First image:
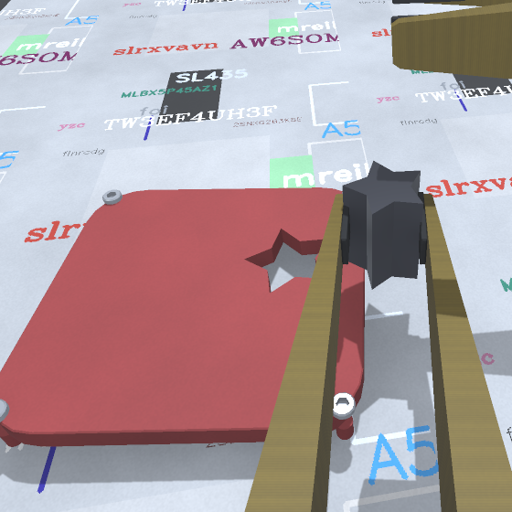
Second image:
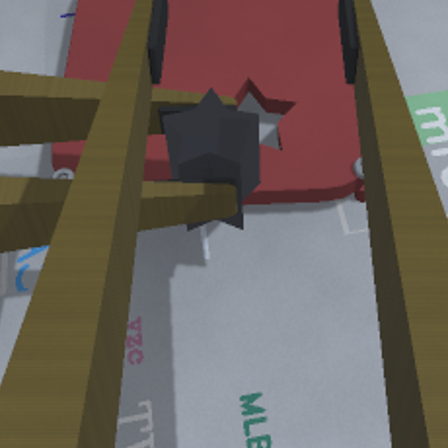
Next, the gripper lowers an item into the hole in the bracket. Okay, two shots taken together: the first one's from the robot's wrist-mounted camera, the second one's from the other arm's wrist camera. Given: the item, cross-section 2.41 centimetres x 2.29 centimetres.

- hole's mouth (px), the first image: (289, 258)
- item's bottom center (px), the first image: (384, 260)
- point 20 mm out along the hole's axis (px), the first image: (283, 216)
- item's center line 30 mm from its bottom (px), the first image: (386, 190)
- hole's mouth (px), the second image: (249, 116)
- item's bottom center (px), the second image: (216, 196)
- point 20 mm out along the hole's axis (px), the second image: (248, 75)
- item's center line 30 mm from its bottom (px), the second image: (210, 131)
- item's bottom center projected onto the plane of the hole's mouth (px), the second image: (218, 213)
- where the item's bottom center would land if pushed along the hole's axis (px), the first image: (384, 278)
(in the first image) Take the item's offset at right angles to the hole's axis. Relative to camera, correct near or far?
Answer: Far
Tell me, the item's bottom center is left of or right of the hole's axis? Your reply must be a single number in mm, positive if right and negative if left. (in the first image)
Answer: 31.4
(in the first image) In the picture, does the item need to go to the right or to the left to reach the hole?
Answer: It needs to go to the left.
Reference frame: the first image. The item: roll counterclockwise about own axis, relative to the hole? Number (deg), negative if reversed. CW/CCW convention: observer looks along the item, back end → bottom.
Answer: -1
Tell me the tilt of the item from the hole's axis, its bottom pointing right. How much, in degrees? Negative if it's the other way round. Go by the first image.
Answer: -1
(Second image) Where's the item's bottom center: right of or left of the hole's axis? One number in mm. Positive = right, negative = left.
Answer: -11.1
